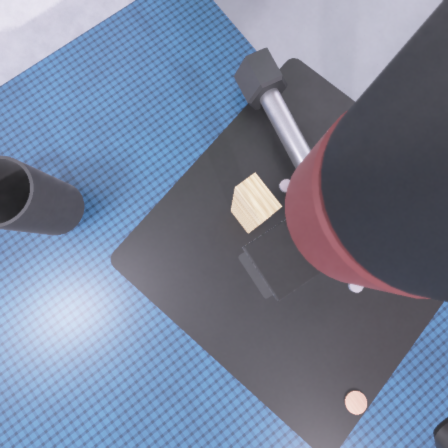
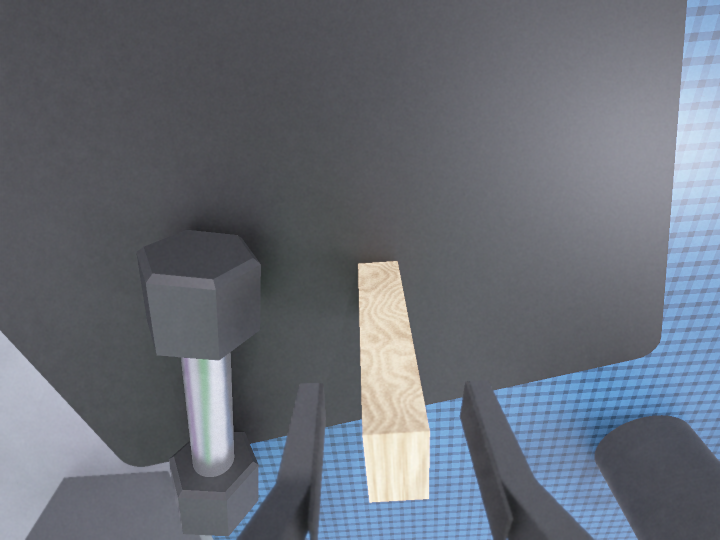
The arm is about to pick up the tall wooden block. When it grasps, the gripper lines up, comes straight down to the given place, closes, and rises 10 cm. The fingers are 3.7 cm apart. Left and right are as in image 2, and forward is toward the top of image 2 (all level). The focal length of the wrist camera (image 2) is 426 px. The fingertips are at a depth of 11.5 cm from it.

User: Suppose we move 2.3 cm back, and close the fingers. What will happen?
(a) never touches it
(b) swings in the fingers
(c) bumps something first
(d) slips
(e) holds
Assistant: a

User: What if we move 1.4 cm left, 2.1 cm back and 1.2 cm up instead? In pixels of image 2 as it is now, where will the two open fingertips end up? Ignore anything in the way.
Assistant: (275, 489) and (412, 487)

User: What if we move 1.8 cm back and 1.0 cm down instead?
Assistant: (328, 419) and (448, 417)
